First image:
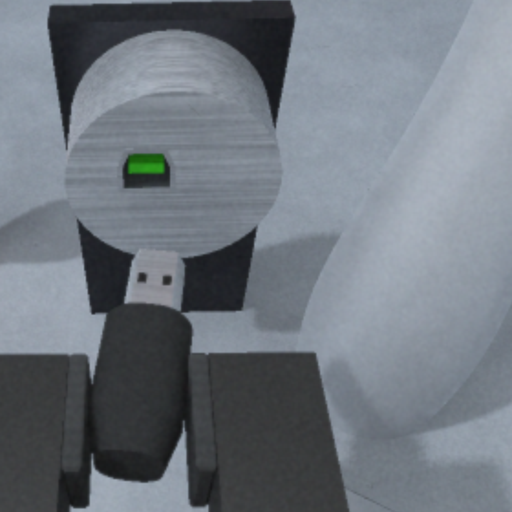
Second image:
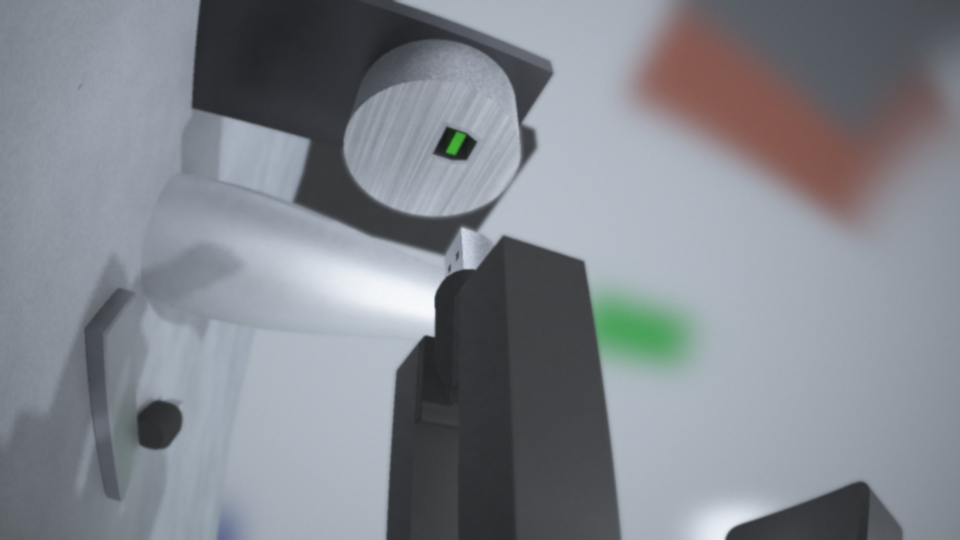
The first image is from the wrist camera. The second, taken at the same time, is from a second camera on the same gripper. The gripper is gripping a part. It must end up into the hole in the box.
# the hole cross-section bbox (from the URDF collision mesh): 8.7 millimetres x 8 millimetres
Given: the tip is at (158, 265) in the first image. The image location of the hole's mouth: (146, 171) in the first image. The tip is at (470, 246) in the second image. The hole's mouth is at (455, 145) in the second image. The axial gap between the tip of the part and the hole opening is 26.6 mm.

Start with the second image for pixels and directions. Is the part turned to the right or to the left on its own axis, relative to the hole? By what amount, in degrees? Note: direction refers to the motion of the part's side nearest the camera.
Right, 1 degree

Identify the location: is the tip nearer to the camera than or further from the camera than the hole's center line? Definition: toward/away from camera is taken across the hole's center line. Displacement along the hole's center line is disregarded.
Further

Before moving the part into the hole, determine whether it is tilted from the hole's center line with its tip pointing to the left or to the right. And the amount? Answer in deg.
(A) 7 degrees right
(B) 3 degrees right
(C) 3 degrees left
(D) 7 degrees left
C

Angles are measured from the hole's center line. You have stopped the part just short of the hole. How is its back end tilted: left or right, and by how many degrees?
Right, 3°

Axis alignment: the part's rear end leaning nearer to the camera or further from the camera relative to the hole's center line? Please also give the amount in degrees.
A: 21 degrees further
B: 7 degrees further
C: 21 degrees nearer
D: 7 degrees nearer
D
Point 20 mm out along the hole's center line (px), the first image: (147, 252)
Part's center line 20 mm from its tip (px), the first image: (141, 379)
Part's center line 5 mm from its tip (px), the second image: (471, 264)
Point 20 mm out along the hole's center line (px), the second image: (453, 209)
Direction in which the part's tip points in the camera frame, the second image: [-0.07, -0.72, 0.69]
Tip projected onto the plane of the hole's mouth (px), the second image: (470, 156)
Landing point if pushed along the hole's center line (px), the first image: (155, 151)

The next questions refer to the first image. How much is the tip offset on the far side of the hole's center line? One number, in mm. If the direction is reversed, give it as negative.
-4.3

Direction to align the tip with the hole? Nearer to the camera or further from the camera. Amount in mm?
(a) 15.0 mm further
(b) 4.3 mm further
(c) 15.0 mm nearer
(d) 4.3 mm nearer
b

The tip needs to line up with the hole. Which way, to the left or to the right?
Left

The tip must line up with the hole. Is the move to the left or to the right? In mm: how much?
Left, 1.7 mm
